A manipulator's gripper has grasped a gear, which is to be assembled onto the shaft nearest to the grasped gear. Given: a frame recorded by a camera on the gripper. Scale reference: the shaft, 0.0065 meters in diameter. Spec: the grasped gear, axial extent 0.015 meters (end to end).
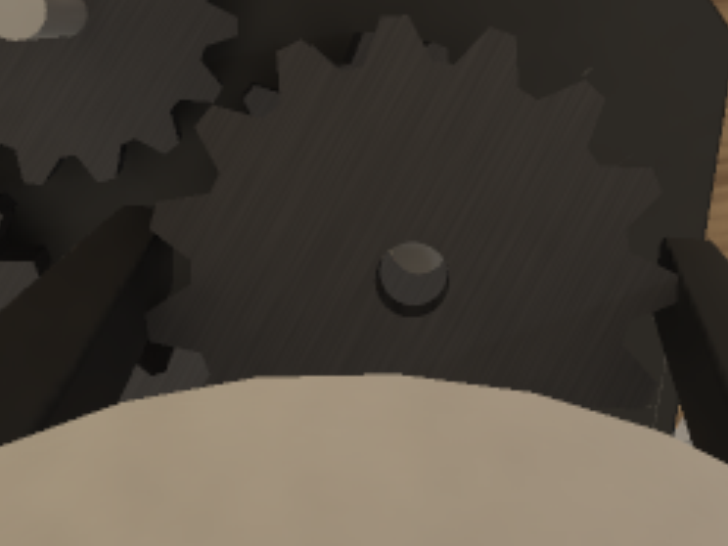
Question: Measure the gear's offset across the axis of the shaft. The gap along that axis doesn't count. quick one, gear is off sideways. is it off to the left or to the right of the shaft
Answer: to the left

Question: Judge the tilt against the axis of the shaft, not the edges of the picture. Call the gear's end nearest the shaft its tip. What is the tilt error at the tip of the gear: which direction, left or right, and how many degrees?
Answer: Right, 8°

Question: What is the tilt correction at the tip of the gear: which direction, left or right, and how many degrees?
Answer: Left, 8°

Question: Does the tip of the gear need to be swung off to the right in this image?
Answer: No.

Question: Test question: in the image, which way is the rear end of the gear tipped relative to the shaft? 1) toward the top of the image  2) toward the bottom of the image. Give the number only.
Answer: 1

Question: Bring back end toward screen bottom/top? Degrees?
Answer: Toward screen bottom, 7°
